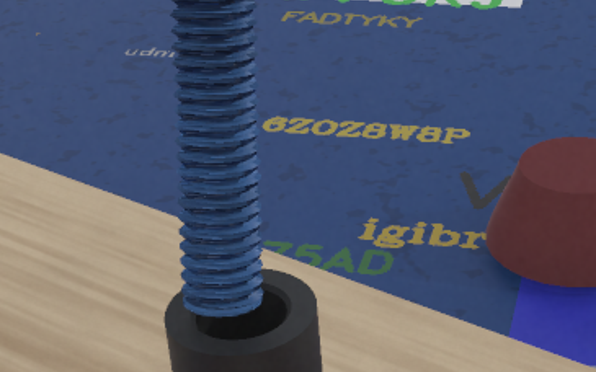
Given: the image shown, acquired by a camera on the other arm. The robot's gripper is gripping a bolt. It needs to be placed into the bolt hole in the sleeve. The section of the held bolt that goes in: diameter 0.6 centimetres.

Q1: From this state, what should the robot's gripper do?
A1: Swing the bolt's rear end 5 degrees left and 12 degrees toward the camera, pivoting on its tip. Shift the bolt 1.2 mm right. Then push it straight in.
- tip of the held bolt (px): (222, 302)
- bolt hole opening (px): (240, 309)
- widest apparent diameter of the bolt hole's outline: 92 px
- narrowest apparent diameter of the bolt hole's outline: 52 px
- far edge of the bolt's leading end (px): (220, 288)
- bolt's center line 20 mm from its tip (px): (214, 30)
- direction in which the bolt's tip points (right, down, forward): [-0.01, 0.96, 0.29]
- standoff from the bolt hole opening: 1.0 mm
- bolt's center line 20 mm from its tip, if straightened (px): (190, 50)
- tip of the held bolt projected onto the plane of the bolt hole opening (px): (224, 314)
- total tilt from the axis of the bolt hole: 13 degrees
